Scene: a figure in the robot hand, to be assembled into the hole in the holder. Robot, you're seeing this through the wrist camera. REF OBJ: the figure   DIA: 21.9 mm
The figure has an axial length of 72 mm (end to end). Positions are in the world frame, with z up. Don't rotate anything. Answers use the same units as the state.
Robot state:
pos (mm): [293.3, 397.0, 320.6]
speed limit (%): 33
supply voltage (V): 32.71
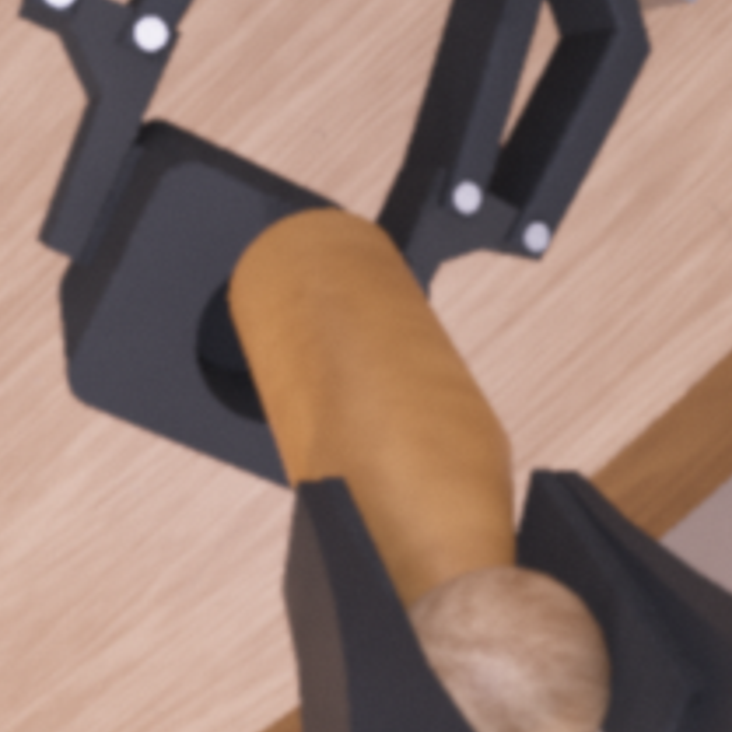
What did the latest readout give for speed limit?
33%
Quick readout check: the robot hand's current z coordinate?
320.6 mm
